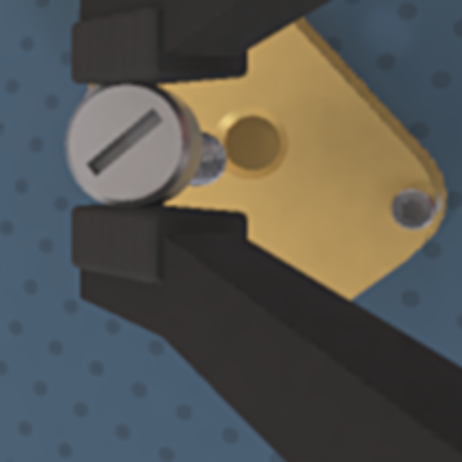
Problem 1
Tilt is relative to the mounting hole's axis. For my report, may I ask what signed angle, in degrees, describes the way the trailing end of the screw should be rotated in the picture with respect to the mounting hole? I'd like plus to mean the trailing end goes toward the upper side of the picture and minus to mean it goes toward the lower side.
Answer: -4.6°

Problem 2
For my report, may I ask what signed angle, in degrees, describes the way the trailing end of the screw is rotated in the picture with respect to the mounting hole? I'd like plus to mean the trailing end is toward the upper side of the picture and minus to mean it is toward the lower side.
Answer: +4.6°

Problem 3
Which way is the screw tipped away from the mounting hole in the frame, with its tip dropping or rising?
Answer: dropping

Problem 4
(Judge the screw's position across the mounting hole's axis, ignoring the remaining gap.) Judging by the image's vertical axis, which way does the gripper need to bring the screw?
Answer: Up

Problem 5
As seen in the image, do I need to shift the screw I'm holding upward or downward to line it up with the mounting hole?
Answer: upward

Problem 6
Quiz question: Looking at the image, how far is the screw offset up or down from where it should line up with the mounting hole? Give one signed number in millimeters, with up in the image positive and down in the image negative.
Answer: -1.9 mm
